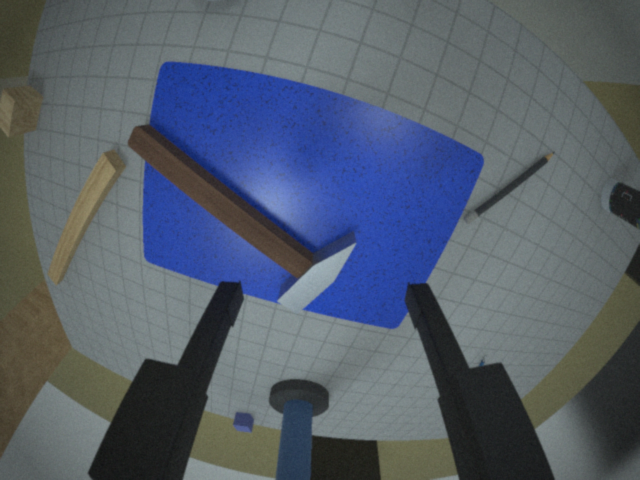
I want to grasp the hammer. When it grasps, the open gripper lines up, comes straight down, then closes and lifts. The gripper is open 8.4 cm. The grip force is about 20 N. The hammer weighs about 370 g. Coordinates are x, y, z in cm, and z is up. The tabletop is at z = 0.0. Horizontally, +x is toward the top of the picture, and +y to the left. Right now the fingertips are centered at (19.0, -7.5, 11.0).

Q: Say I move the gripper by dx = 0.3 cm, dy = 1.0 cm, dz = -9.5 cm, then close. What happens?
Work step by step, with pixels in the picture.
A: Open fingertips: (262, 216) and (364, 216)
Their height above the table: 1.5 cm
Way in: a finger hits the hammer at (260, 223).
Answer: A finger hits the hammer on the way in.

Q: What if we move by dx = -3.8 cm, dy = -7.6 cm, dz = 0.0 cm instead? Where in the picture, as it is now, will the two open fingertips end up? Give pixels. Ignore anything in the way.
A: (381, 342) and (497, 330)

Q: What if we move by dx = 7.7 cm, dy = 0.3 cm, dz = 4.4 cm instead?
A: (154, 147) and (477, 146)

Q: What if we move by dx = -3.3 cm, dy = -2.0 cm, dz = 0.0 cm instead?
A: (286, 336) and (427, 333)

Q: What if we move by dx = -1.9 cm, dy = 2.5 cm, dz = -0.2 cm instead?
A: (208, 311) and (354, 317)

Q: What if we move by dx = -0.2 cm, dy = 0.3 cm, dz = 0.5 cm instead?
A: (235, 297) and (402, 299)

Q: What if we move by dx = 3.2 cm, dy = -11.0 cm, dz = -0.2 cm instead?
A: (463, 233) and (567, 235)

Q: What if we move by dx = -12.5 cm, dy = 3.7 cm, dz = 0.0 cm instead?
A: (228, 402) and (328, 410)
